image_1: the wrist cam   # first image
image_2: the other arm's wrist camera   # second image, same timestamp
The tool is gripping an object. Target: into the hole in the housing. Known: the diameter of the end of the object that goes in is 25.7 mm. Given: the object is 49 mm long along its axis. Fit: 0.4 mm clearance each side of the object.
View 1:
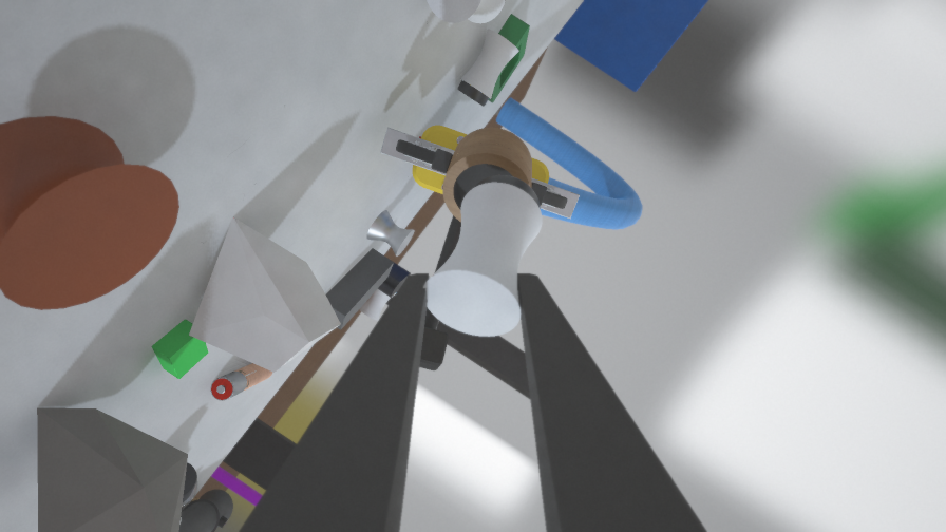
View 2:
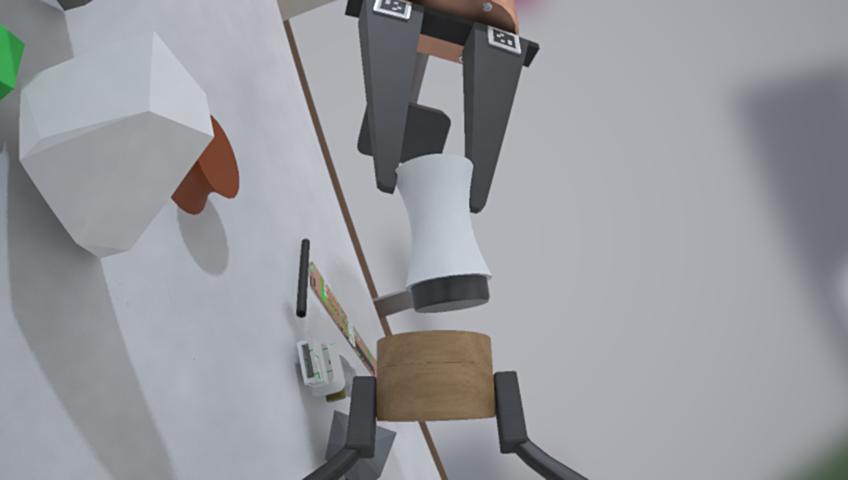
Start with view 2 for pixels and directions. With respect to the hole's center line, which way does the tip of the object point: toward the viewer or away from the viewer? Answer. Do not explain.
Away
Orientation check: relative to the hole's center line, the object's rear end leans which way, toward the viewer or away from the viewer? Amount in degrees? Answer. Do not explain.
8° toward
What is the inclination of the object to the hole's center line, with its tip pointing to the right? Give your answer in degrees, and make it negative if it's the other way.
+5
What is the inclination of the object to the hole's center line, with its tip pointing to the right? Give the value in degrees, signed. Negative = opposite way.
+5
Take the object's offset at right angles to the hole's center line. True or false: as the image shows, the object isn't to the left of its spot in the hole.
True
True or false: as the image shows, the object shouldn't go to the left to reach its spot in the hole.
False
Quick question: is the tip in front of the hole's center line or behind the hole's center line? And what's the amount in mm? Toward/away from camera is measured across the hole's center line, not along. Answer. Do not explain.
7.0 mm behind
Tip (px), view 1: (505,203)
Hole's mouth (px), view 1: (486,194)
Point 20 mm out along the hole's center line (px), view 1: (480,223)
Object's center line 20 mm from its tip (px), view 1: (492,240)
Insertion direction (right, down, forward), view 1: [0.13, -0.64, 0.75]
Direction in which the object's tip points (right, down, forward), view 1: [0.26, -0.70, 0.66]
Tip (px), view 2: (452,306)
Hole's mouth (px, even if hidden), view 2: (433,342)
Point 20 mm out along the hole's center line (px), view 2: (431,281)
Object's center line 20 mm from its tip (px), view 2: (443,248)
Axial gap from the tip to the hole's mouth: 13.1 mm
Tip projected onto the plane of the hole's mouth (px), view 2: (453,345)
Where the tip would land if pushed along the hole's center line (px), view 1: (507,185)
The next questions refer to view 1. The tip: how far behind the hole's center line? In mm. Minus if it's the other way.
-5.4
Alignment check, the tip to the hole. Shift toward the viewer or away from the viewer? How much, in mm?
5.4 mm away
